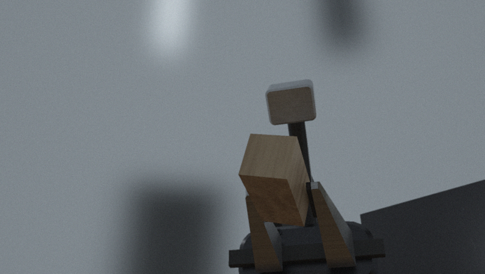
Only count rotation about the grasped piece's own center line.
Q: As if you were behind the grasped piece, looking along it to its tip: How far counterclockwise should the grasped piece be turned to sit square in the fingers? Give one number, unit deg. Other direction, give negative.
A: -14

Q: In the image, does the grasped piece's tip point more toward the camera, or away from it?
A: toward
